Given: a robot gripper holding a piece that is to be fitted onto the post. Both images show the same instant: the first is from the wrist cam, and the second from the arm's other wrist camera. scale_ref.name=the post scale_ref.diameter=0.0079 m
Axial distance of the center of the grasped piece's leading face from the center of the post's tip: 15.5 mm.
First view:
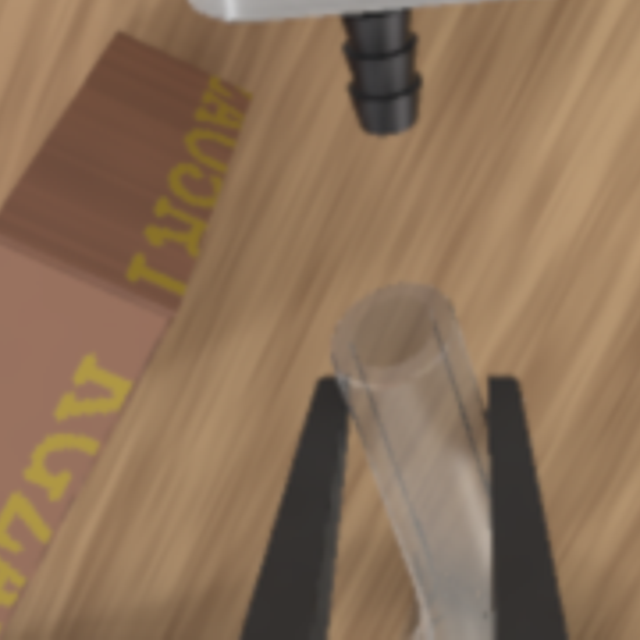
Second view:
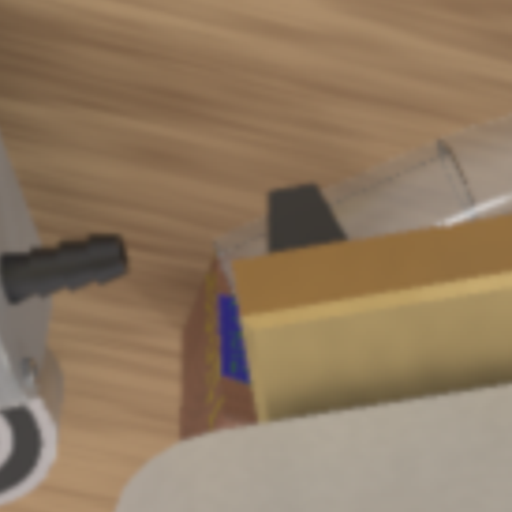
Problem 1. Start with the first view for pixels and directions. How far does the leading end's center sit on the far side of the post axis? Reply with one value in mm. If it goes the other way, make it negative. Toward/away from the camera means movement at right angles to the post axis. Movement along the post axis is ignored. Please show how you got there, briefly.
The first view: leading end at (392, 331), post at (389, 120)
The second view: leading end at (231, 282), post at (123, 253)
Let g be the gap along the axis, d the offset away from the first view's camera, and s the offset to the right in the first view
s ≈ -2.2 mm
In the first view it looks 19.4 mm out along the axis: 0.88 g - 0.47 d = 19.4
In the second view it looks 13.4 mm out along the axis: 0.98 g + 0.17 d - 0.08 s = 13.4
Solving: g = 15.6 mm, d = -12.1 mm
Answer: -12.1
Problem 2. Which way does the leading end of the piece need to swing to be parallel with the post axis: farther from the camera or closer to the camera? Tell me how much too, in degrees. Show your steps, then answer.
Leading end at (392, 331)
30 mm back along its center line: (465, 542)
If it were straight, that would be at (423, 586)
The difference has a component of 30.8 px farther from the camera
At about 8.31 px/mm, that's 30.8 / 8.31 = 3.7 mm
Its rear end leans asin(3.7 / 30) = 7° that way, so its leading end points closer to the camera
Answer: farther, 7°
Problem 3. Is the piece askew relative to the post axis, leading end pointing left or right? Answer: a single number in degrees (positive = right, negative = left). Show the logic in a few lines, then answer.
Leading end at (392, 331)
30 mm back along its center line: (465, 542)
If it were straight, that would be at (423, 586)
The difference has a component of 47.4 px right
At about 9.71 px/mm, that's 47.4 / 9.71 = 4.9 mm
Its rear end leans asin(4.9 / 30) = 9° that way, so its leading end points left
Answer: -9
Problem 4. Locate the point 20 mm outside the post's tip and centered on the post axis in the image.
(408, 290)
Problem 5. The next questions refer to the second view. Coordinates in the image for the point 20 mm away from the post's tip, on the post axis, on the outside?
(258, 223)
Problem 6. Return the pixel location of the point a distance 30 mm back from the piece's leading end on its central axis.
(439, 190)
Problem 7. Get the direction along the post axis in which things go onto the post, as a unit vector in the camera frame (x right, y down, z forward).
[-0.96, 0.21, 0.18]
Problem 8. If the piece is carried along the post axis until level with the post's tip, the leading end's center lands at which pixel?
(121, 305)
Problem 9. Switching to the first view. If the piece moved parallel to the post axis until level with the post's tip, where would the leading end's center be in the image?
(374, 186)
